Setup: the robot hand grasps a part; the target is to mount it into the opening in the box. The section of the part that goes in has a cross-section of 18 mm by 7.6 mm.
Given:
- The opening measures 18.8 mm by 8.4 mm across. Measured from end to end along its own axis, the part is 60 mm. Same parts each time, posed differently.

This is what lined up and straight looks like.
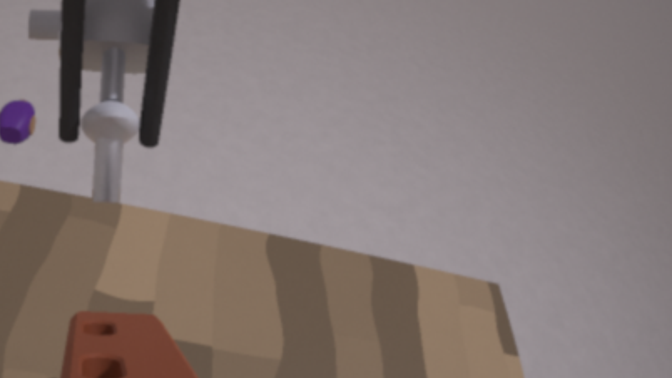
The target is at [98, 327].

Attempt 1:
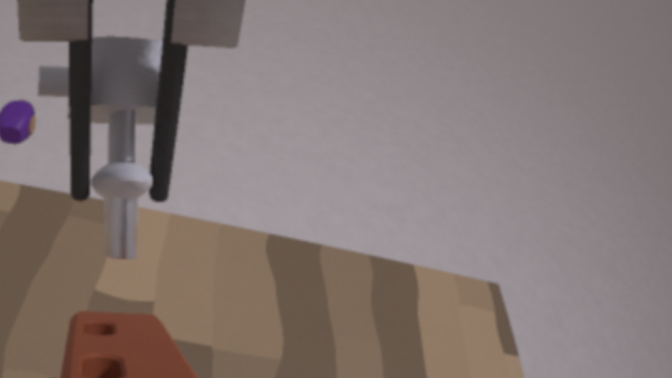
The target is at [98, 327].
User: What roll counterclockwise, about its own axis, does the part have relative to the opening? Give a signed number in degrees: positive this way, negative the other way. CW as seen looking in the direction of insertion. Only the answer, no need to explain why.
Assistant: 9

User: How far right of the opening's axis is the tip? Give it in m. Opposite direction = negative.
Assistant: 0.0047

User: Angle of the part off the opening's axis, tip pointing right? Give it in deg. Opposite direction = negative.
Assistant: 2

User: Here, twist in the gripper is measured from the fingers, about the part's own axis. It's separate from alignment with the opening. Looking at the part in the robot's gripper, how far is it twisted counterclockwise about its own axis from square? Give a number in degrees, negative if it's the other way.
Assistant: 10

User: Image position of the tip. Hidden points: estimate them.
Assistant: [119, 256]

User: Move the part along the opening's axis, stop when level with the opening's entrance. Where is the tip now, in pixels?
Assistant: [115, 323]

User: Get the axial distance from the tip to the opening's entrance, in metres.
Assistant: 0.0197 m

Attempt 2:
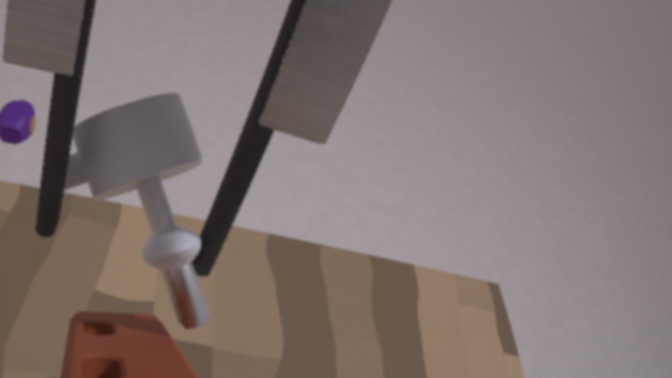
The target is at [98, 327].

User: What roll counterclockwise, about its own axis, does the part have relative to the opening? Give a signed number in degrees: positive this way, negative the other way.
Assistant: 0

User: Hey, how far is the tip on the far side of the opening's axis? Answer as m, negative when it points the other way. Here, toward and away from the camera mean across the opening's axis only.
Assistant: -0.0014

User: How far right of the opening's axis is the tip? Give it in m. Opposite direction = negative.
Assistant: 0.0265

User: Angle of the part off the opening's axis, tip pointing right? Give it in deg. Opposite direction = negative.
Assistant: 22

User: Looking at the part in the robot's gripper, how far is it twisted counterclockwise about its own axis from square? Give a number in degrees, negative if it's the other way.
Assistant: 2

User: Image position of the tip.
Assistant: [194, 321]

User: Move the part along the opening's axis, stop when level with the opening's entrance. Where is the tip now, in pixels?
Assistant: [193, 334]

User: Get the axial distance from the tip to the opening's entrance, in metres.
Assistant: 0.0035 m

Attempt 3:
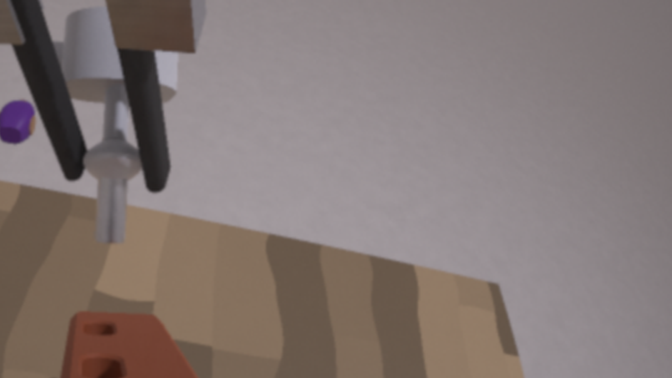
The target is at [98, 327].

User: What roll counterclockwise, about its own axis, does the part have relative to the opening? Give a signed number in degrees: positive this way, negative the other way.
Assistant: 1

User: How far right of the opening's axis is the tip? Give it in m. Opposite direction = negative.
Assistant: 0.0016

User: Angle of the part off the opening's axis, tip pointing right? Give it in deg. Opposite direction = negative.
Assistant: 0

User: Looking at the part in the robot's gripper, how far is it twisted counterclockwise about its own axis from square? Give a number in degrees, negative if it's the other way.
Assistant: 20

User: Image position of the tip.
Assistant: [109, 241]

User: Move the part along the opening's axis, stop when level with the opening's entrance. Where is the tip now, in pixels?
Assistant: [104, 329]

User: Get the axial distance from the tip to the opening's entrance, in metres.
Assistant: 0.0244 m

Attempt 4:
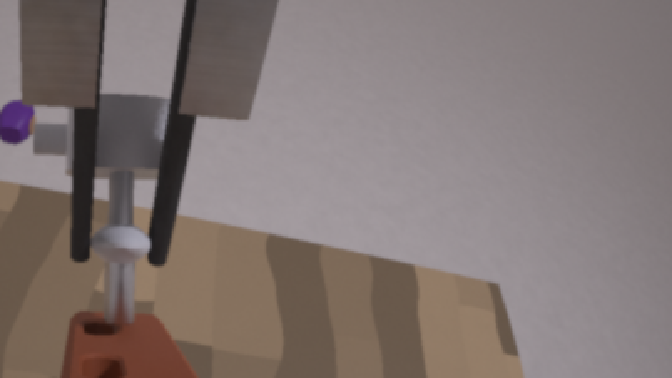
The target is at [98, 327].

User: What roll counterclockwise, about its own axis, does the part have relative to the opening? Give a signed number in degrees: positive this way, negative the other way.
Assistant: 3

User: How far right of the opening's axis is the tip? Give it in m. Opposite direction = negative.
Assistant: 0.0053

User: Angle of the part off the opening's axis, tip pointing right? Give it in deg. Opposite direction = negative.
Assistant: 2

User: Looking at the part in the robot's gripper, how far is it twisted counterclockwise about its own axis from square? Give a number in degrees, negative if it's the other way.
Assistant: 3

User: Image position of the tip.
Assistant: [118, 320]

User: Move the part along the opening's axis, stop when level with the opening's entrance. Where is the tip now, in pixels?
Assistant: [117, 328]

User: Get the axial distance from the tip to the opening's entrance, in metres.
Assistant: 0.0023 m

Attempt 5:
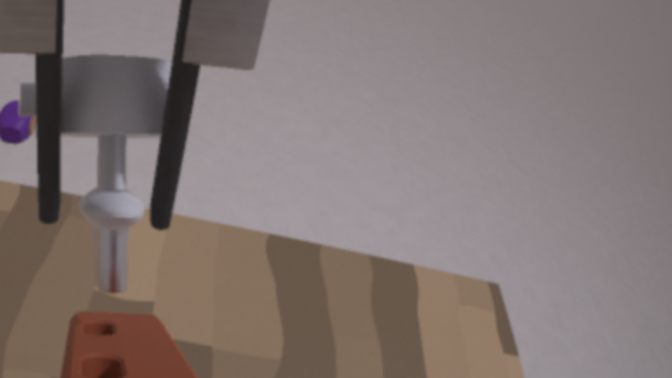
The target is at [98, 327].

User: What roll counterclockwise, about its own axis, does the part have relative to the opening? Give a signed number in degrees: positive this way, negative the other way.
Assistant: 9

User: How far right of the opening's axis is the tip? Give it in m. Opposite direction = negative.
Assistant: 0.0023

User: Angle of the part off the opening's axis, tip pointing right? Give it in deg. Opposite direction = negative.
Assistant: 2

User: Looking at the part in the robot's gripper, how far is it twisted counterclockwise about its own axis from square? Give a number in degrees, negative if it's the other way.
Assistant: 9

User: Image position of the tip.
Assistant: [109, 285]

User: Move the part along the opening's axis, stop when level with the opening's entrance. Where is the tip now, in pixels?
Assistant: [106, 328]

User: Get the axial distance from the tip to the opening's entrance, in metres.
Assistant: 0.0122 m

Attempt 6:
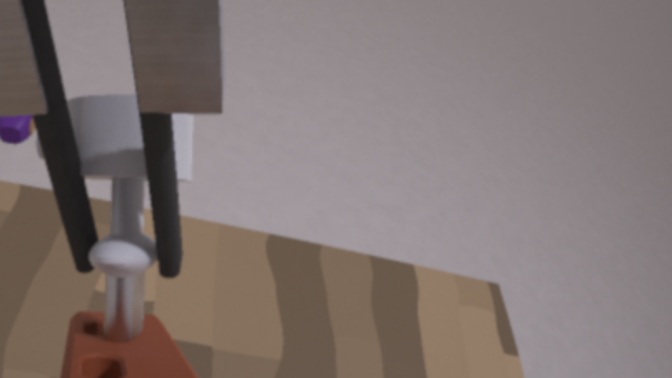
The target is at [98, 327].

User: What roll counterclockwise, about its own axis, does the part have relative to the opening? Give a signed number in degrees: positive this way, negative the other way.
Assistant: -19

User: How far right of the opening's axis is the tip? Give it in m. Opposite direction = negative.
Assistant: 0.0069

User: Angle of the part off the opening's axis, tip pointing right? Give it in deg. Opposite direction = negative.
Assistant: 1

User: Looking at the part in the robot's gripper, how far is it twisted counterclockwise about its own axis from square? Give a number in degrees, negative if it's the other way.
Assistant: -3

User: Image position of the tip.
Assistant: [123, 334]

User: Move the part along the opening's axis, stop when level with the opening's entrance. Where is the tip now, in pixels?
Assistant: [123, 335]

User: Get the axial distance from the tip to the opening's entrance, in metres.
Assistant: 0.0004 m

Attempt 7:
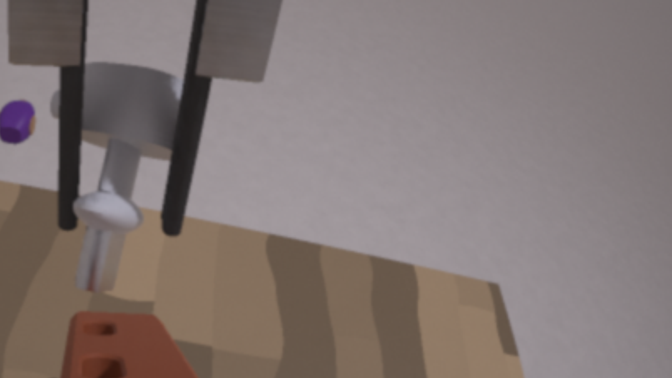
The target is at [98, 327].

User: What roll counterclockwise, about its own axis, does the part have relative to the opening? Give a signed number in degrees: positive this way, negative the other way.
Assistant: -23

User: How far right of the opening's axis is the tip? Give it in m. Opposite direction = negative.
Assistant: -0.0019

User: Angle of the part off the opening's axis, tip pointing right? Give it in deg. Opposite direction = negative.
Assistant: -10

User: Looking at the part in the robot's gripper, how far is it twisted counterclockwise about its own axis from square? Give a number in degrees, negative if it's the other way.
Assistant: -23

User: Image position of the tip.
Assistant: [94, 288]

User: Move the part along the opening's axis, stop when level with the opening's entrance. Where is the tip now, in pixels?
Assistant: [92, 325]

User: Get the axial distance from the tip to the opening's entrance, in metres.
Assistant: 0.0108 m
